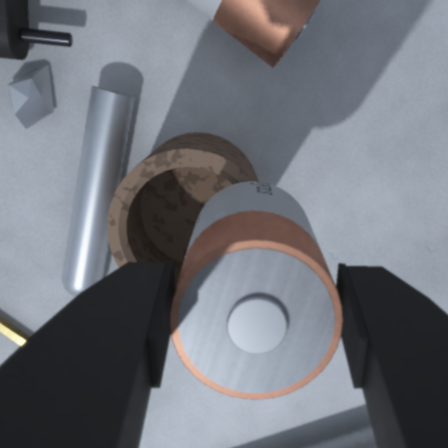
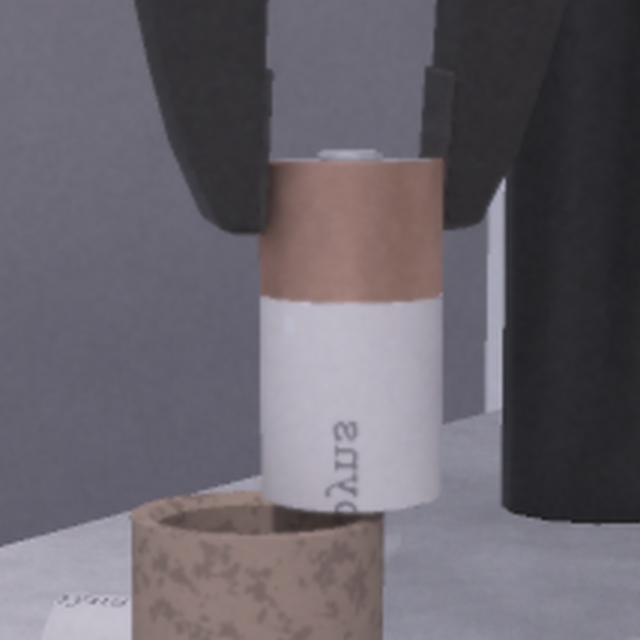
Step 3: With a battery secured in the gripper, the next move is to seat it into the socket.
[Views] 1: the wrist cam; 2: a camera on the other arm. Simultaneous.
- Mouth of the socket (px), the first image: [190, 232]
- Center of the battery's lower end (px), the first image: [253, 240]
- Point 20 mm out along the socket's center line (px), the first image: [185, 250]
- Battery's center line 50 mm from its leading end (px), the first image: [256, 303]
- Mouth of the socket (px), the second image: [258, 512]
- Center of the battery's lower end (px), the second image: [351, 493]
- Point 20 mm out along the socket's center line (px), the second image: [258, 402]
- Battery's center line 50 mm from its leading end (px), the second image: [351, 220]
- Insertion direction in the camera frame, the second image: [-0.01, 1.00, 0.09]
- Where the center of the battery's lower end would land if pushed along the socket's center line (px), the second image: [351, 507]
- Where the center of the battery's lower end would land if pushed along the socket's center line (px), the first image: [252, 238]

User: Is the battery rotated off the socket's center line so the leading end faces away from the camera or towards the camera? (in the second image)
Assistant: Away

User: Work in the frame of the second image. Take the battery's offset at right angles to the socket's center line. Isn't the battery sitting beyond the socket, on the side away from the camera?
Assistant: Yes

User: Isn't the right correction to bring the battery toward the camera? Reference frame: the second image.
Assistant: Yes

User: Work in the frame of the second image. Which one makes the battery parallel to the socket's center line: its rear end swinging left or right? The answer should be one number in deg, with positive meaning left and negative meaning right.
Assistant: -0.7

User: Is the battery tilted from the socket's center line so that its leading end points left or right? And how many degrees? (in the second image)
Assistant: Right, 0.7°

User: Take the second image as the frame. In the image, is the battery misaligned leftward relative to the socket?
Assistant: No

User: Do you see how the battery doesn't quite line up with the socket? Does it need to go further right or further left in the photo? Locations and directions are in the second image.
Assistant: It needs to go further left.

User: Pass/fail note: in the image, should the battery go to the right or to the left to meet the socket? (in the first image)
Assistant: To the left

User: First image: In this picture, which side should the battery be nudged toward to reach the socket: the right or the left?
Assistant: It should be nudged toward the left.
